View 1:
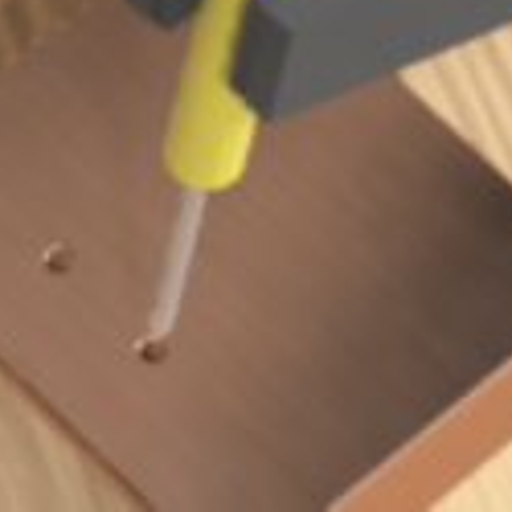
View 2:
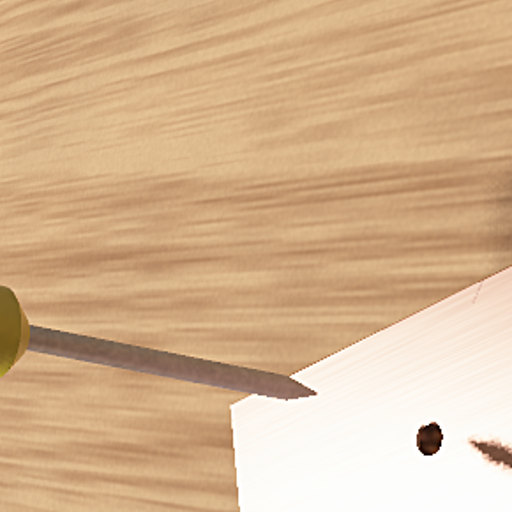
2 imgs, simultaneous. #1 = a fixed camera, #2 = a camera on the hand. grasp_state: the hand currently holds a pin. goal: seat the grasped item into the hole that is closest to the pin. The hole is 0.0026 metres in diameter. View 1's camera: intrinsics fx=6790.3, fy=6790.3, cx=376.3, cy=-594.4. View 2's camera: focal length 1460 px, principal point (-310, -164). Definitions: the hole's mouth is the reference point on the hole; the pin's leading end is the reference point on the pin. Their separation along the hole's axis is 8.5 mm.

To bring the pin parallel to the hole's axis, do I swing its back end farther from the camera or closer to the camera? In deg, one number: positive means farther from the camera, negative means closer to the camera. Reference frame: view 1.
-2

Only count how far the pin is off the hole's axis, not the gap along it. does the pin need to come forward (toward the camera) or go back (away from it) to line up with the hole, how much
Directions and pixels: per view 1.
back, 4 mm

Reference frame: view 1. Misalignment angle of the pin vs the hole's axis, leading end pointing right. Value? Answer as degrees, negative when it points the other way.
-9

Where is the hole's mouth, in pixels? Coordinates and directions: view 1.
(152, 350)

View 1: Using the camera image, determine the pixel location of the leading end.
(156, 340)

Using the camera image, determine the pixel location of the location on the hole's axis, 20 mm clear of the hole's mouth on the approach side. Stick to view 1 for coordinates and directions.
(146, 239)

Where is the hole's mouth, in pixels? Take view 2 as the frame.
(429, 438)

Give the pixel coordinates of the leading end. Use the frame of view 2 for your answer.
(316, 393)

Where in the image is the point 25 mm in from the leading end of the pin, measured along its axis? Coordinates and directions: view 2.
(59, 343)

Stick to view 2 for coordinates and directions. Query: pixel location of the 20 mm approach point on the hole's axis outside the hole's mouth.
(233, 357)

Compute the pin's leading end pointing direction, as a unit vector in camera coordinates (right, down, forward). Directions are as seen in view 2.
[0.94, 0.25, 0.23]

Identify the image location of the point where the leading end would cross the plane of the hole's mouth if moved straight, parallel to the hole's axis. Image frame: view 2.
(395, 426)

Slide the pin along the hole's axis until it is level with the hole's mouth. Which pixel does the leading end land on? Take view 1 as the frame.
(158, 386)
